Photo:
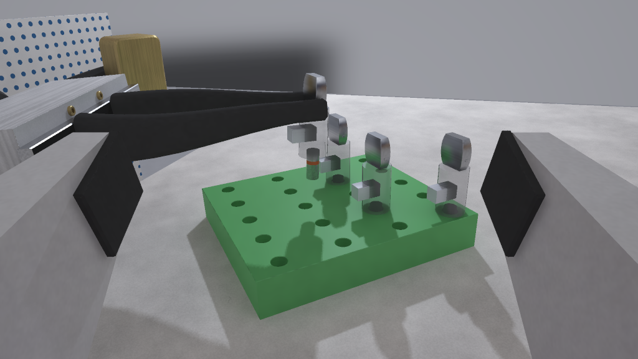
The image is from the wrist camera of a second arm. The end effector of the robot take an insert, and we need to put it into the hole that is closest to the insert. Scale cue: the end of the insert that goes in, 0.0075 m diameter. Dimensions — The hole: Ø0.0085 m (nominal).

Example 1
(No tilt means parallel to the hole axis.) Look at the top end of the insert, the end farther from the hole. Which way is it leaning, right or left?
Right

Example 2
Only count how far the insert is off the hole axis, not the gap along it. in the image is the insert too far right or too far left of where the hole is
too far right

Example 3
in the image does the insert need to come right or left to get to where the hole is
left

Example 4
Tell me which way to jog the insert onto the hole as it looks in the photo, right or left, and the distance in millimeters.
Left, 5.0 millimeters
